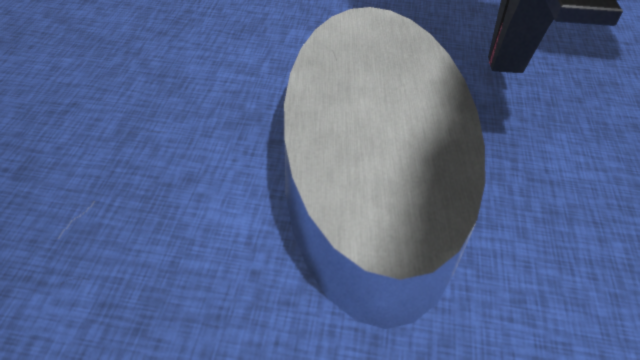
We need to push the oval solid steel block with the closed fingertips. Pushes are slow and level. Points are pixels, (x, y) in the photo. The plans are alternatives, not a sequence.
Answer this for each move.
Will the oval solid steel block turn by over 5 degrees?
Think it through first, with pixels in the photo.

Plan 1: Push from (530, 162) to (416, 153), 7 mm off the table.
Center of mass: (376, 136)
The line of the push goes through the center of mass.
That leaves almost no lever to turn it.
Answer: No

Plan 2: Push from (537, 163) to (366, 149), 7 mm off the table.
Center of mass: (376, 136)
The line of the push goes through the center of mass.
That leaves almost no lever to turn it.
Answer: No

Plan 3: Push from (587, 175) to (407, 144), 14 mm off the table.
Center of mass: (376, 136)
The line of the push goes through the center of mass.
That leaves almost no lever to turn it.
Answer: No

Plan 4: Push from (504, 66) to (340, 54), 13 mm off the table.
Center of mass: (376, 136)
Looking along the push, its line passes 59 mm right of the center of mass.
Pushing on the right turns it counterclockwise.
Answer: Yes

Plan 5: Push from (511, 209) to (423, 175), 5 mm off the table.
Center of mass: (376, 136)
Looking along the push, its line passes 1 mm left of the center of mass.
That leaves almost no lever to turn it.
Answer: No
